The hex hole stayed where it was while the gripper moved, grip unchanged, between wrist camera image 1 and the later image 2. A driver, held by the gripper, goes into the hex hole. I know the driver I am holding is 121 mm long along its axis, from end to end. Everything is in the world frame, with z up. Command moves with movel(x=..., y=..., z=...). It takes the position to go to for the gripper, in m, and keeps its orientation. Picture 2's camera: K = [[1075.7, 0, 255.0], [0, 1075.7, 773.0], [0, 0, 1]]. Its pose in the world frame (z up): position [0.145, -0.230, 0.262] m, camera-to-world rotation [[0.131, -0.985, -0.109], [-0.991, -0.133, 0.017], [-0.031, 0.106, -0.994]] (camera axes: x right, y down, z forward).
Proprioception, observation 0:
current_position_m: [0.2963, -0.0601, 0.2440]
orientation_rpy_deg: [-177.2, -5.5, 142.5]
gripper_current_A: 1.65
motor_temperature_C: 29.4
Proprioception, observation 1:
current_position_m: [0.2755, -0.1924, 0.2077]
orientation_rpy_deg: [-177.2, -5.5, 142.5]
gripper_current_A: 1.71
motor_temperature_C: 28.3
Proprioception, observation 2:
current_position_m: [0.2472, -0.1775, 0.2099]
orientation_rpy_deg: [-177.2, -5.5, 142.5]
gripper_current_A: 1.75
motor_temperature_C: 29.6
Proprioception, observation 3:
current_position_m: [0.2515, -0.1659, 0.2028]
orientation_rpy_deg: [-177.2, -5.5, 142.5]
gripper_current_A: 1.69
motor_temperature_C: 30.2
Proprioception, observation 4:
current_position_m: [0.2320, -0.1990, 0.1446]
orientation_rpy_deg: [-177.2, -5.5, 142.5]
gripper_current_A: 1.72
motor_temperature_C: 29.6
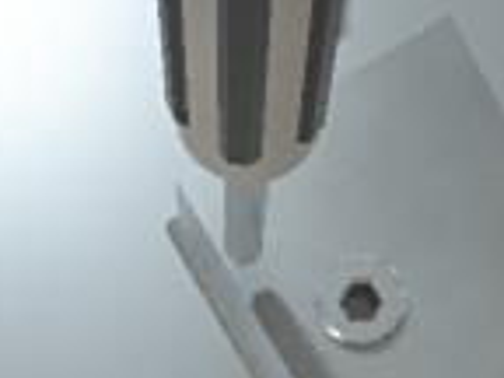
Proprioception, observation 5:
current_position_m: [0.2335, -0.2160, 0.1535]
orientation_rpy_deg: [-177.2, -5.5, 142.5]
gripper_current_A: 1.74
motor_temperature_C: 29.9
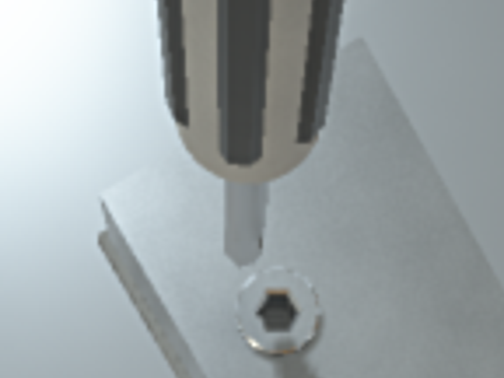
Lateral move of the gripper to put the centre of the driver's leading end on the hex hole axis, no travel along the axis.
movel(x=0.2289, y=-0.2243, z=0.1532)
